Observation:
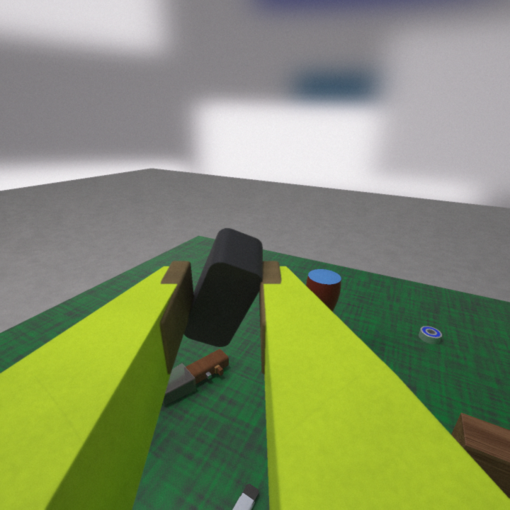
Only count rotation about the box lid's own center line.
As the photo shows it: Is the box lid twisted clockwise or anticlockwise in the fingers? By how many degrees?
Clockwise, 23°
